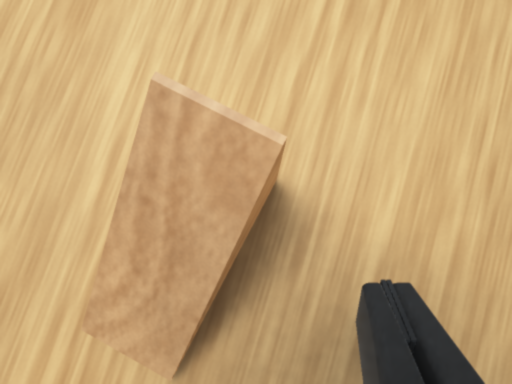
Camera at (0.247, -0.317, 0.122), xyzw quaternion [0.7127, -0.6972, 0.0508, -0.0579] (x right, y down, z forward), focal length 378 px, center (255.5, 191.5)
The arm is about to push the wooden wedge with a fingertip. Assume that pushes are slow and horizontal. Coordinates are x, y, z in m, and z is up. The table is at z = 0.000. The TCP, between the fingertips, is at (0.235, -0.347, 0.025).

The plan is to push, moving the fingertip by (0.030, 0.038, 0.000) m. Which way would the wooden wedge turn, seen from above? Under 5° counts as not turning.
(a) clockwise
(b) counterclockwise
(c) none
b

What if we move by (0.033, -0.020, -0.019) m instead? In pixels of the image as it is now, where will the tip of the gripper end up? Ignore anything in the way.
(423, 184)

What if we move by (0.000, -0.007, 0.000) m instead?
(408, 300)

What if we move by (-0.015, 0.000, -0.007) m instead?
(373, 357)

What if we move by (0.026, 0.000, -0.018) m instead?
(360, 203)
